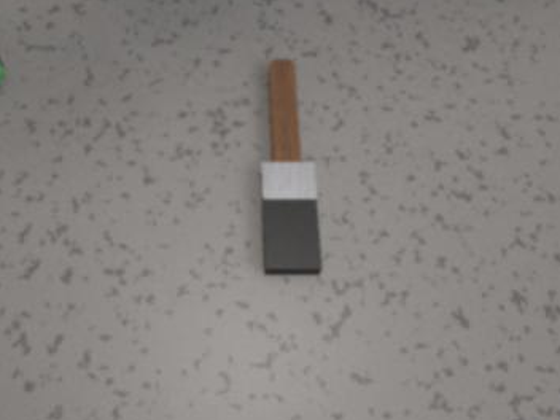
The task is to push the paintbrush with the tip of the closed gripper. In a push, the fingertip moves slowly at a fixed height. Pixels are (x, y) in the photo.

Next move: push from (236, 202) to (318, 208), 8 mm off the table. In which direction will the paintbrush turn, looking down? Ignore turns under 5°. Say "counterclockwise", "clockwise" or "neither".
counterclockwise
